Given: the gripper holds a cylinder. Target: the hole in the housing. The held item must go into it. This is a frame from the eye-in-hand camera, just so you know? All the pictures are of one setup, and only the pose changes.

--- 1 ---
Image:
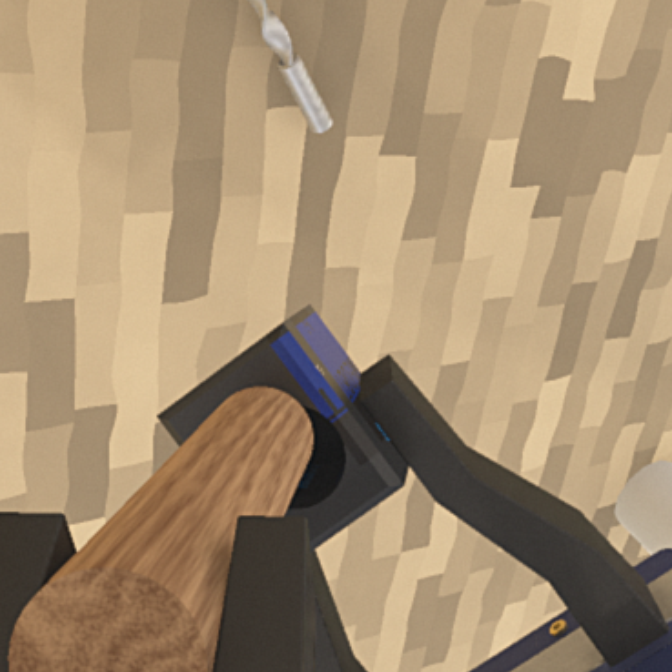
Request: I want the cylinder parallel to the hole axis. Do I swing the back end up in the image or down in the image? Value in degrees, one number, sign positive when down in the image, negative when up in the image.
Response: 0
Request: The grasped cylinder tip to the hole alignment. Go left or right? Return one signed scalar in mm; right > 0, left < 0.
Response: 6.4
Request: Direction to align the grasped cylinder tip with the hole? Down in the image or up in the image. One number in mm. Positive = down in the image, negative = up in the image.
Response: 4.1
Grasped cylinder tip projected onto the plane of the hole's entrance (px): (261, 437)
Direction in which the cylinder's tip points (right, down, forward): [0.02, -0.10, 0.99]

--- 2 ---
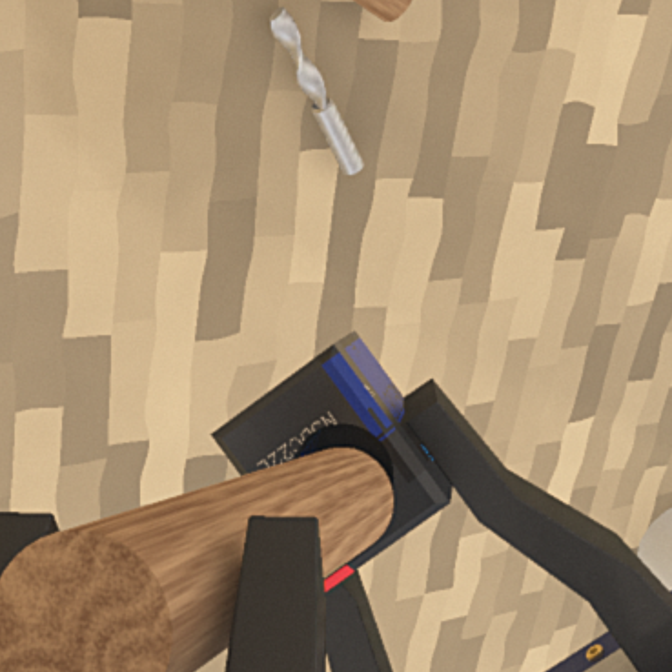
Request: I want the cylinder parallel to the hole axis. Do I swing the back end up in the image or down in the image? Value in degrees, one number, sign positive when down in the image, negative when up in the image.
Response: 6
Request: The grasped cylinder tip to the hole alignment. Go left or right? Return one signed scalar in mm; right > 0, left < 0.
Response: -1.3
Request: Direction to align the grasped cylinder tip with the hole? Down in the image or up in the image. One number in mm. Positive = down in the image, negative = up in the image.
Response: -3.1
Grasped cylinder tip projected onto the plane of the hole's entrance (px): (348, 489)
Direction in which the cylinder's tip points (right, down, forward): [0.20, 0.04, 0.98]

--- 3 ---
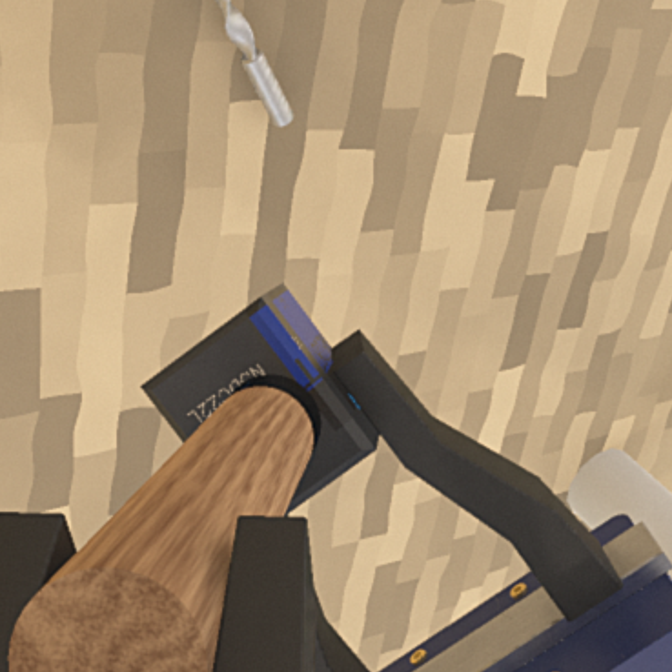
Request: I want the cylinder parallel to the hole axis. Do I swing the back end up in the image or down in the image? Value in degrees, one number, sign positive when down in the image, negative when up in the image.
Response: 0
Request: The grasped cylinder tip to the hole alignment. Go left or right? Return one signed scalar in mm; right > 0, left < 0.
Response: 0.0
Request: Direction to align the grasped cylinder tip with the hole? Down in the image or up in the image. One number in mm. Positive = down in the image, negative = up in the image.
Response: 0.0
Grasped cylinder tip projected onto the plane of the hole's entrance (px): (270, 423)
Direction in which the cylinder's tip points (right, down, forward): [0.02, -0.10, 0.99]

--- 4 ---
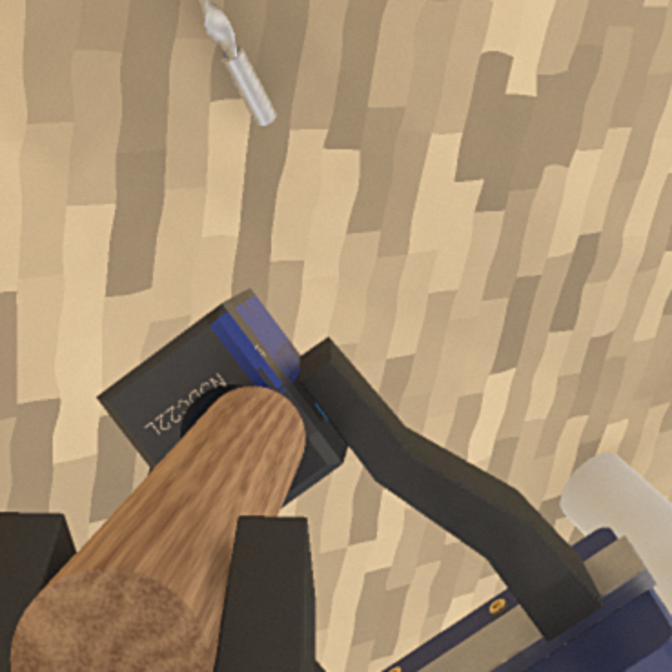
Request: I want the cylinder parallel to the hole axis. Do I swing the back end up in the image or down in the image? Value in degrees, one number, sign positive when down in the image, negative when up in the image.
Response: 0
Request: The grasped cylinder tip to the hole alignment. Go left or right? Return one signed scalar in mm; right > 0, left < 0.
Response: -4.9
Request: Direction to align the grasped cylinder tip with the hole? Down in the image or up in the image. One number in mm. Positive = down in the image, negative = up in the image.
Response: 0.4
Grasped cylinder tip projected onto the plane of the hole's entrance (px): (255, 434)
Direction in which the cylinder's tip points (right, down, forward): [0.01, -0.10, 0.99]

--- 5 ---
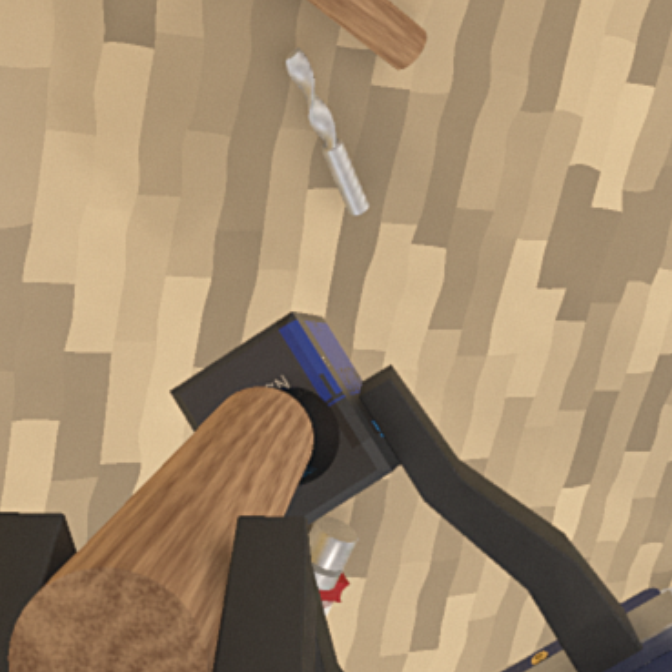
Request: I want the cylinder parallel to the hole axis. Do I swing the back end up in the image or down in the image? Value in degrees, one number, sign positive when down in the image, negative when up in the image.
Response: -8
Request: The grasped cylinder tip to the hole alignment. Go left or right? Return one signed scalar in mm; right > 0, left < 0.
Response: 2.3
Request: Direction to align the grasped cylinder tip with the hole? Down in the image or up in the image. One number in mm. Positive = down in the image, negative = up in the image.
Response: 1.0
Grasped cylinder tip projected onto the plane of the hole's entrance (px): (280, 431)
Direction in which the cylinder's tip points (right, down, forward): [0.02, -0.10, 0.99]
